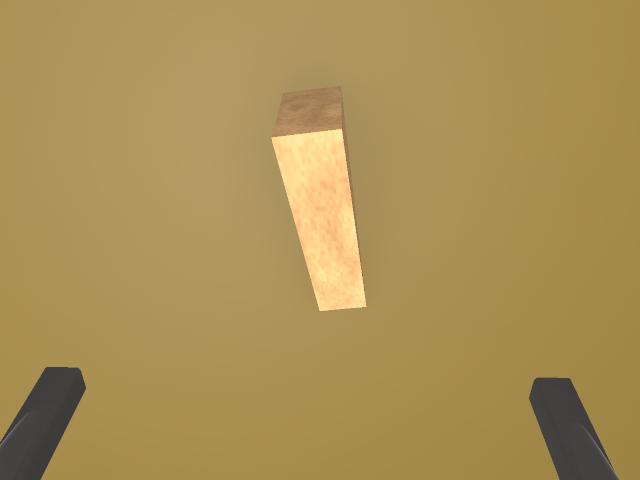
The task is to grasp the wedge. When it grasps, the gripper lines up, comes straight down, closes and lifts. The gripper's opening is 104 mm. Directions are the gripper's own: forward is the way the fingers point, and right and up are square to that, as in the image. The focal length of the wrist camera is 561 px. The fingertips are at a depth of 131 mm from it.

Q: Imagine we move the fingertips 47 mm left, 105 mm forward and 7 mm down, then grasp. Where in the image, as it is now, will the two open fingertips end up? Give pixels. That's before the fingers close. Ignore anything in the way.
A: (71, 194) and (330, 198)

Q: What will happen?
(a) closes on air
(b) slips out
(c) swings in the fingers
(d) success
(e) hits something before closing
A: e

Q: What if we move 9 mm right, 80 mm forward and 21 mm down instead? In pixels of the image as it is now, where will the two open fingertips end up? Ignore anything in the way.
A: (201, 260) and (480, 264)
